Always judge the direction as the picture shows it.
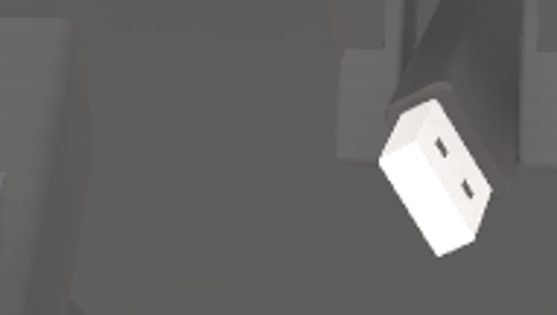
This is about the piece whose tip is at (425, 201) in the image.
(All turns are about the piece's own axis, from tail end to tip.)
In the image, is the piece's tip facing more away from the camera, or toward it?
toward
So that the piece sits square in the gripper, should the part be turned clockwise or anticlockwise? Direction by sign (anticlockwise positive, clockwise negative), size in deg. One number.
-28
